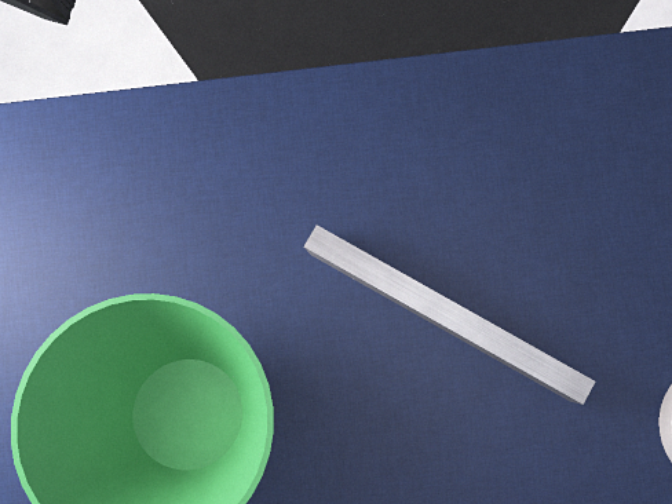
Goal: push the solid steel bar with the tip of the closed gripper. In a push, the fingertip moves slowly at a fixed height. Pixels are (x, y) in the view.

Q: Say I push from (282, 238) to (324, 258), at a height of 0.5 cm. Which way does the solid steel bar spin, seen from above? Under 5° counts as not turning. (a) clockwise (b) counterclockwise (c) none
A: c
